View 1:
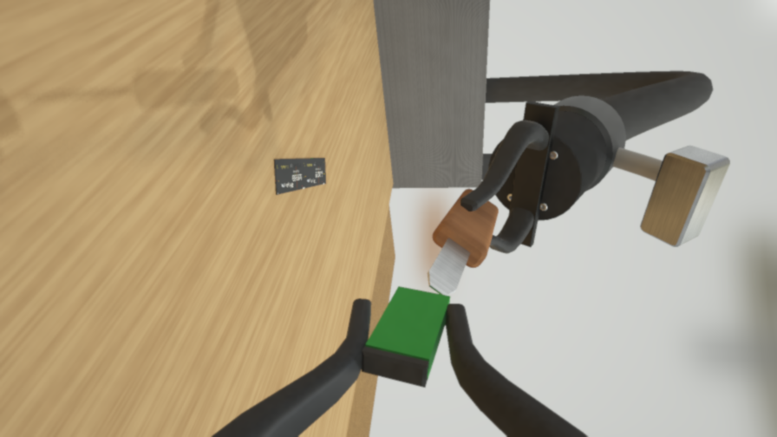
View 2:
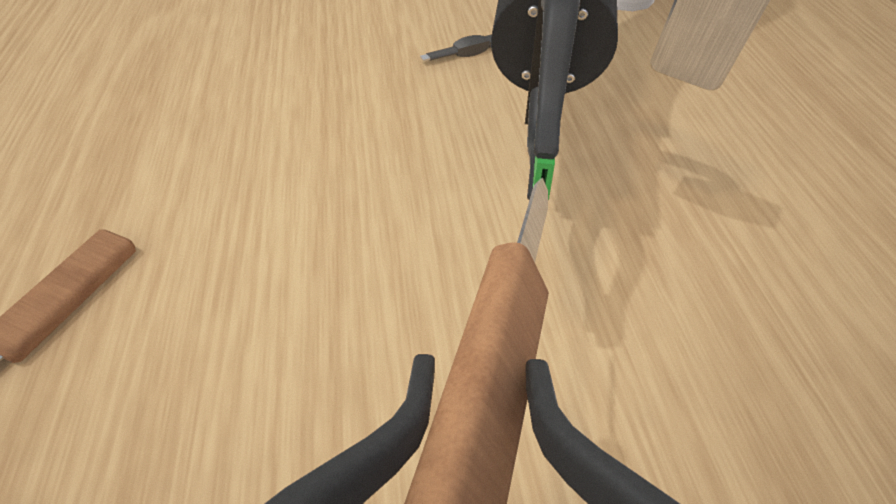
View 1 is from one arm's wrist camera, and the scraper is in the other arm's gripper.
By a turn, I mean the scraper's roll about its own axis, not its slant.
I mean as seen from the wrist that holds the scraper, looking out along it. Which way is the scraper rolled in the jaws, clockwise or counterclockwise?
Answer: counterclockwise
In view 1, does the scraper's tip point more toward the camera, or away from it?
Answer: toward
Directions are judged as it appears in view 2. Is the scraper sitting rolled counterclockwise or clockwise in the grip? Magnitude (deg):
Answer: counterclockwise, 28°
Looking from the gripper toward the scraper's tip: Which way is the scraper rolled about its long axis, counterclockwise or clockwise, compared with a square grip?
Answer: counterclockwise
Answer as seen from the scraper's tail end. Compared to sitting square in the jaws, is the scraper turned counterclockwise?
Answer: yes
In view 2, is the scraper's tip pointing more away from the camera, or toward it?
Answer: away
